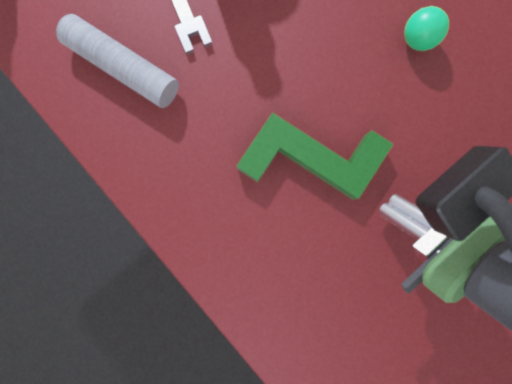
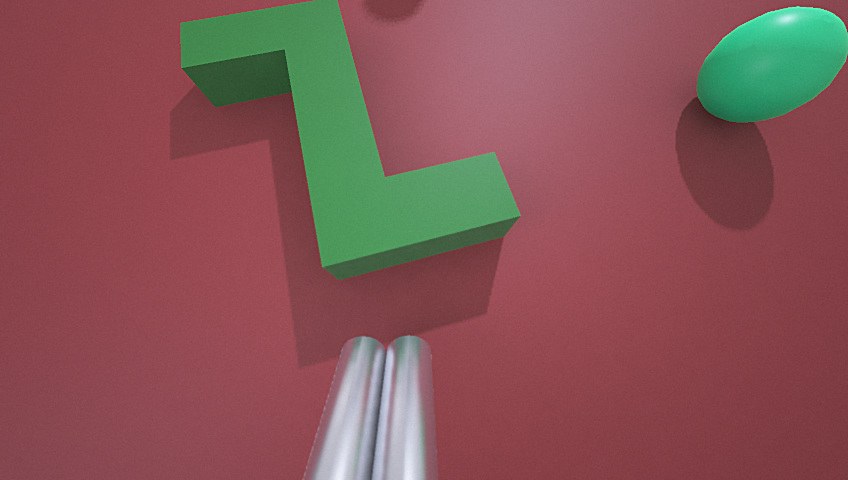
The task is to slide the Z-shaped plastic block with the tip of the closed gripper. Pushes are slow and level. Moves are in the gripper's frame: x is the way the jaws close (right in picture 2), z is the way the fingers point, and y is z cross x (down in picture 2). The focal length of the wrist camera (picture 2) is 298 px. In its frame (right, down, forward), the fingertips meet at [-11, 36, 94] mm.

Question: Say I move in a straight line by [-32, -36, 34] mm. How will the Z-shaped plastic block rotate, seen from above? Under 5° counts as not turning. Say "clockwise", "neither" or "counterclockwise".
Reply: clockwise

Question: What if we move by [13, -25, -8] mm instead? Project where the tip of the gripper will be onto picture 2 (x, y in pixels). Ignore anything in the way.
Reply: [428, 301]
